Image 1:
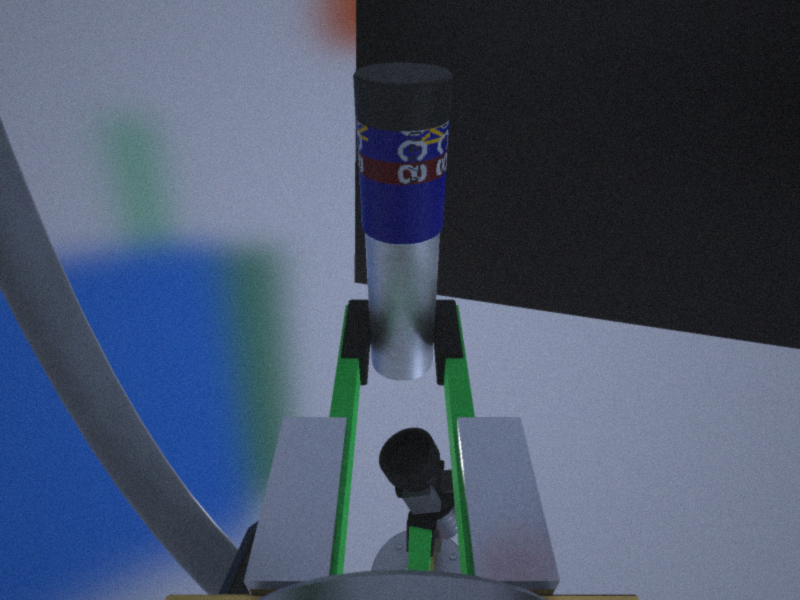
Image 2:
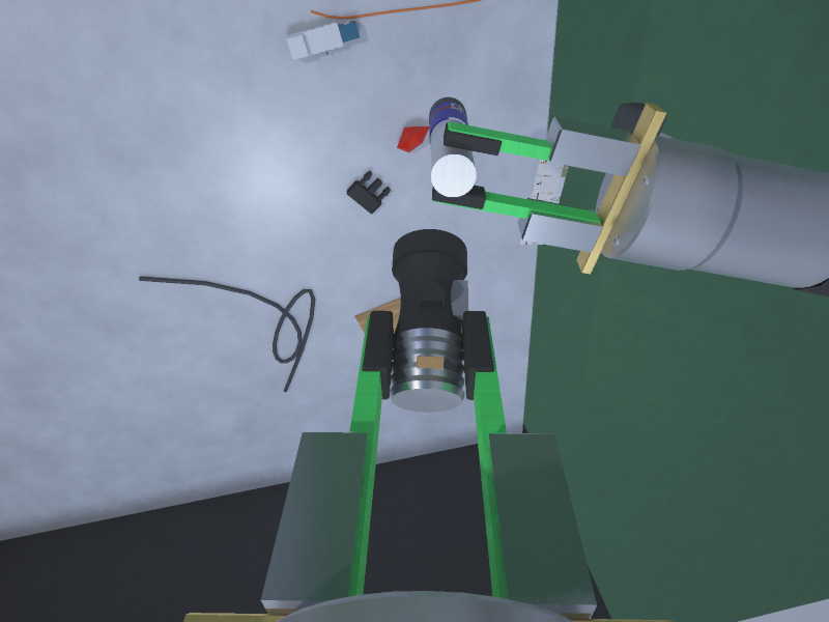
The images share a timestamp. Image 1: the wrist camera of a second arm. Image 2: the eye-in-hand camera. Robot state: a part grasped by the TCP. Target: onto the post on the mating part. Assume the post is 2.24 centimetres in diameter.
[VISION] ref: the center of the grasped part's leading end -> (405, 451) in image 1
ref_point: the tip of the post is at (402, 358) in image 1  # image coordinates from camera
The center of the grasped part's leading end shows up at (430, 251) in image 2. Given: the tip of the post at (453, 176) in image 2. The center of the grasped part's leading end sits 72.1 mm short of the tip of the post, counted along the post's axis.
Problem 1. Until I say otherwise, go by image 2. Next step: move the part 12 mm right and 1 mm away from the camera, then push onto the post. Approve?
Not yet. Tilt the part's tail end 3° right and 22° toward the camera, pivoting on its leading end. Then make that move, and slide it straight on.

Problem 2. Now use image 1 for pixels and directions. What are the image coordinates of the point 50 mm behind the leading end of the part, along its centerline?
(440, 509)

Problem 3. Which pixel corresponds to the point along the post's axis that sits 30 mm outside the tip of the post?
(401, 412)

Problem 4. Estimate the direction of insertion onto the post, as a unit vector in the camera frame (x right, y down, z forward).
[0.00, -0.80, -0.60]

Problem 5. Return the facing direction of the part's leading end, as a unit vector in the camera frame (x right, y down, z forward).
[-0.37, -0.77, -0.51]

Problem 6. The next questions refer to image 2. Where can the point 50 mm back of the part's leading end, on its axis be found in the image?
(427, 374)

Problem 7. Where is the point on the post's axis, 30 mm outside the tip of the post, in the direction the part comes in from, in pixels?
(456, 203)

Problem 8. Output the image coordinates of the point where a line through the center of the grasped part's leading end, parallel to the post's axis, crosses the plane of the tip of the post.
(429, 175)

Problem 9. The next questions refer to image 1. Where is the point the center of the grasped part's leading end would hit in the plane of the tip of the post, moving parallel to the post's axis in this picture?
(407, 336)

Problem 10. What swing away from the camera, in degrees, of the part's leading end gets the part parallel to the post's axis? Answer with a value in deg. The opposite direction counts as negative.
-3

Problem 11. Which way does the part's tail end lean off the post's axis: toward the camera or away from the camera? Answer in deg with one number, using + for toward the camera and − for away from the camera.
3
